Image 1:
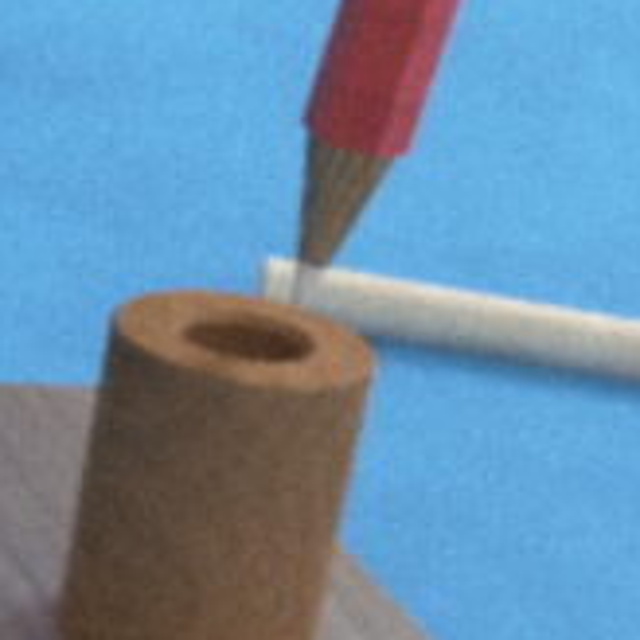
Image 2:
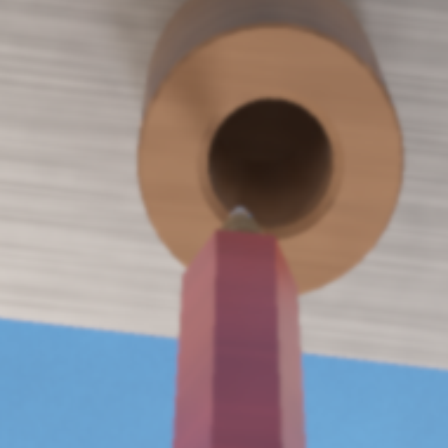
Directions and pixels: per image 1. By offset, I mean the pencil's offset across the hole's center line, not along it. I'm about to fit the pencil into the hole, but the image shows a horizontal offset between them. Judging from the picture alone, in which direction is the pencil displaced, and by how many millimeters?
Right, 4.0 mm.
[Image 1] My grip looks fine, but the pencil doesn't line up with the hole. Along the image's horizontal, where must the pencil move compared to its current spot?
To the left of it.
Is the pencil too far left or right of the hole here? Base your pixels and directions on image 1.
right
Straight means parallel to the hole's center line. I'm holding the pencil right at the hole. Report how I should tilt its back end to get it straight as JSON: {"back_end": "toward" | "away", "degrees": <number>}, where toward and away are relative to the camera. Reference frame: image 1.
{"back_end": "toward", "degrees": 3.2}
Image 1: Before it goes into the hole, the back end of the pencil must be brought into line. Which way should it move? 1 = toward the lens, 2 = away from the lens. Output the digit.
1
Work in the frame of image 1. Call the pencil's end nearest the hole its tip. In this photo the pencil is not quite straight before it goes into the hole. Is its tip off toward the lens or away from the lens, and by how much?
Toward the lens, 3.2°
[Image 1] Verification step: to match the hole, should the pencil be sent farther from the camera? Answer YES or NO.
YES
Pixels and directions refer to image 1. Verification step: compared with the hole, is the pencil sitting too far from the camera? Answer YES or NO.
NO
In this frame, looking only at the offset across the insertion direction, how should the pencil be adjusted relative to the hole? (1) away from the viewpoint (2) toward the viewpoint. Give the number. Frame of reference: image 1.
1
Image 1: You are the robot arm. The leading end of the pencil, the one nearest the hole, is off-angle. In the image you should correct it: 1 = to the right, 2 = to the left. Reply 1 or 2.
1
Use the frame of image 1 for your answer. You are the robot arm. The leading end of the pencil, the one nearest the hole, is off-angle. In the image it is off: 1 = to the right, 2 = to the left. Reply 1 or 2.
2
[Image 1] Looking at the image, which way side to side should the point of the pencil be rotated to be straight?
Right
